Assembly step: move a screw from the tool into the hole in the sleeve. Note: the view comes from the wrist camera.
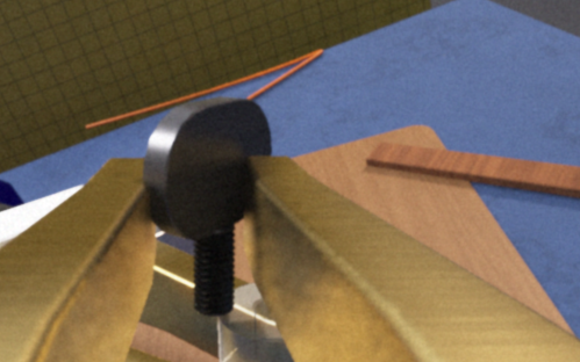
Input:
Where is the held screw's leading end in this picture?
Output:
(214,307)
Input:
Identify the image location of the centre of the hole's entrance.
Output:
(275,307)
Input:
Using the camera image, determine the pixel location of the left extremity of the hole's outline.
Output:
(254,307)
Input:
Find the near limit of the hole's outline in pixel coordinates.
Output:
(276,318)
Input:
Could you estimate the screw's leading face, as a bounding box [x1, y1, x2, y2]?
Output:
[194, 299, 233, 317]
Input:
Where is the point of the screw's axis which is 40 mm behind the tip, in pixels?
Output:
(214,101)
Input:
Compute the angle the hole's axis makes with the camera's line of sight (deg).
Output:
59.5°
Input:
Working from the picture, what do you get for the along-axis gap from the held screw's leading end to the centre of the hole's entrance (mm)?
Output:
1.8 mm
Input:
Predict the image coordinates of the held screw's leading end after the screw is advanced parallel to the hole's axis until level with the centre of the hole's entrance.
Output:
(214,315)
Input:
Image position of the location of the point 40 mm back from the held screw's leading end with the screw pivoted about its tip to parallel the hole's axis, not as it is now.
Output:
(205,104)
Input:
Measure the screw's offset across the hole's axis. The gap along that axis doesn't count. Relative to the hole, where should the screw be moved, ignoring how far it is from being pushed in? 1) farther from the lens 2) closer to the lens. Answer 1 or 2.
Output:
1
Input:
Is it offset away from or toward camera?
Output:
Toward
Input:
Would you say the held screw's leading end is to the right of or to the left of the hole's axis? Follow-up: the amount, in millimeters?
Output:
left, 12.0 mm
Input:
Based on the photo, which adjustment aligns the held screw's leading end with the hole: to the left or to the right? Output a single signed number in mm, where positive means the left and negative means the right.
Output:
-12.0
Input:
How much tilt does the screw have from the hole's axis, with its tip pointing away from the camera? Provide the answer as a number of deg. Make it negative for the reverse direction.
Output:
-3.5
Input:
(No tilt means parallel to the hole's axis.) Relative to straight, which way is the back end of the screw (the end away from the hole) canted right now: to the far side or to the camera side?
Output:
Far side
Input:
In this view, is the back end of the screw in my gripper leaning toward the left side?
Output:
No
